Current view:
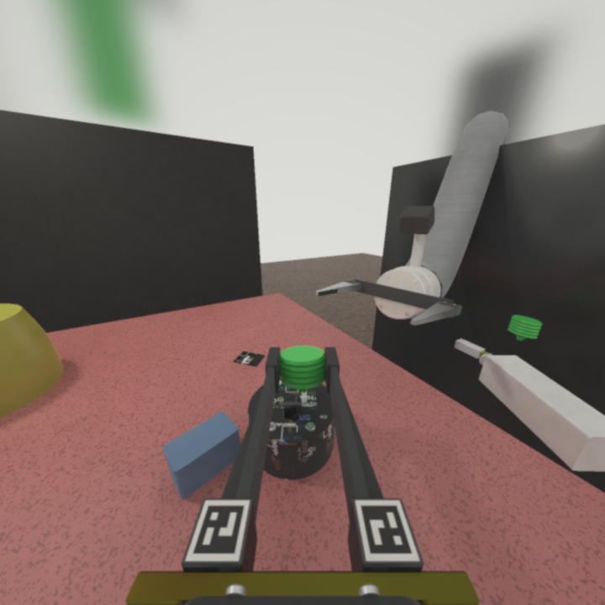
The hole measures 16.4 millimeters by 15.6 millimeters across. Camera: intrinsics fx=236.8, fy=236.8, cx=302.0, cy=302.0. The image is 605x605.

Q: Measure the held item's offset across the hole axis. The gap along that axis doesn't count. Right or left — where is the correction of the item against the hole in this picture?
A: Left
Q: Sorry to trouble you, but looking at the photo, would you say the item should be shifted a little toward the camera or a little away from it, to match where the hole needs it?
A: toward
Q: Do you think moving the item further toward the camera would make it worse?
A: No
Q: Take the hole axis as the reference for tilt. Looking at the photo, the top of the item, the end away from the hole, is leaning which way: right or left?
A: left
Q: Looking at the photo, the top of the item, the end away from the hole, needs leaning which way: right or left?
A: right
